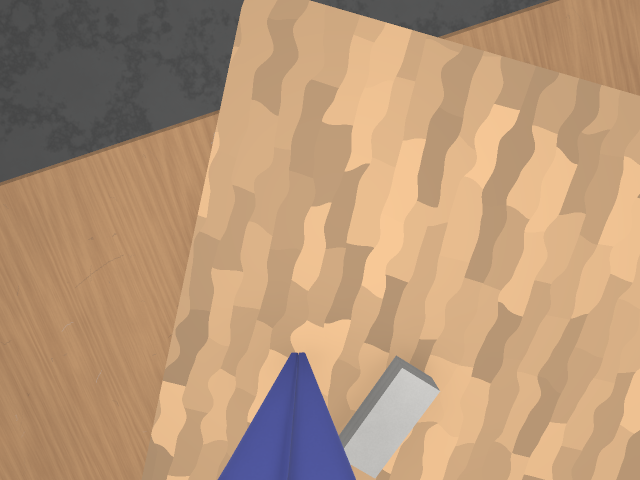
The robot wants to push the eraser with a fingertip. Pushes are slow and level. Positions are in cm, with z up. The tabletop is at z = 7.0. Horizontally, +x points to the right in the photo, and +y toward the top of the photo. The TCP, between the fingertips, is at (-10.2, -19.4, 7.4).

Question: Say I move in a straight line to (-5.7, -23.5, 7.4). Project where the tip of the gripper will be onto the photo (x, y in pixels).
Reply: (394, 443)

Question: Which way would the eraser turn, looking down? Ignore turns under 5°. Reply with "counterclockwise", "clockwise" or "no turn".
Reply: counterclockwise

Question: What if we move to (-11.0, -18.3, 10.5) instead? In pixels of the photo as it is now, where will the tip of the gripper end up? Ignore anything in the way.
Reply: (272, 376)

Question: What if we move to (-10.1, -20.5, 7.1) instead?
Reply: (302, 380)
